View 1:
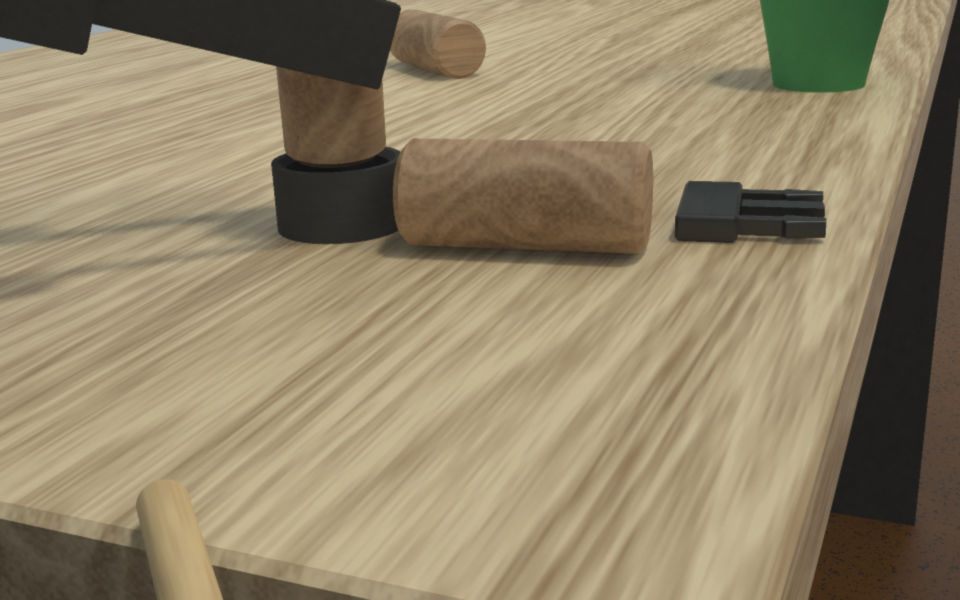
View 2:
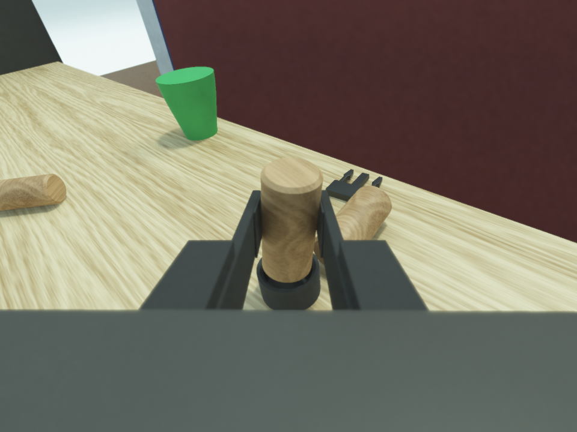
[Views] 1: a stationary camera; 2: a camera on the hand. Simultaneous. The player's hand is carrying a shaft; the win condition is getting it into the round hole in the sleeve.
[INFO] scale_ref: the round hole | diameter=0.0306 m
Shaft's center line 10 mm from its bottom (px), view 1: (333, 119)
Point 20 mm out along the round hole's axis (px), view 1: (331, 90)
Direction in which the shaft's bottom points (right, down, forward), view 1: [0.02, 0.88, 0.48]
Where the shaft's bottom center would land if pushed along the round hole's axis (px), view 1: (336, 158)
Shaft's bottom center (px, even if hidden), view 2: (286, 264)
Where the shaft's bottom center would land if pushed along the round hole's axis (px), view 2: (287, 267)
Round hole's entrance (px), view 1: (337, 158)
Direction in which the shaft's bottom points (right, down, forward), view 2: [-0.04, 0.75, 0.65]
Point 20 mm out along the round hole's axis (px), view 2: (283, 243)
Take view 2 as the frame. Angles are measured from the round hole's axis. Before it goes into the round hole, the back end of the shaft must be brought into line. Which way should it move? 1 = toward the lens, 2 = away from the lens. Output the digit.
2
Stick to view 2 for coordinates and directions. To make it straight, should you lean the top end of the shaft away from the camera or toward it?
away
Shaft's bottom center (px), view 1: (336, 151)
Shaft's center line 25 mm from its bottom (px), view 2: (288, 235)
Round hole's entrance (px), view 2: (287, 266)
